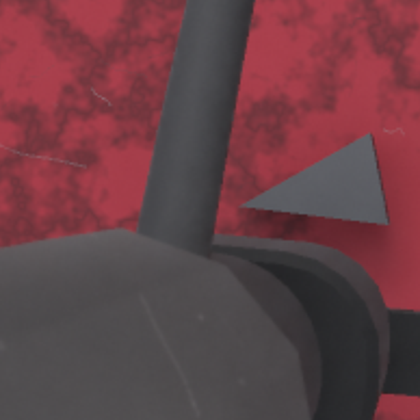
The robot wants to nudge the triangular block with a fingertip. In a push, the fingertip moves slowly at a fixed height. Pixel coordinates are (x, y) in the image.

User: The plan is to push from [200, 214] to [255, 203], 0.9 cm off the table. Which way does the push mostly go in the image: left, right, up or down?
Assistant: right

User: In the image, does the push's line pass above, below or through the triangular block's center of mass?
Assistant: Through it

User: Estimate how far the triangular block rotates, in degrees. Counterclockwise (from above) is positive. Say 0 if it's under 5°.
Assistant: 0
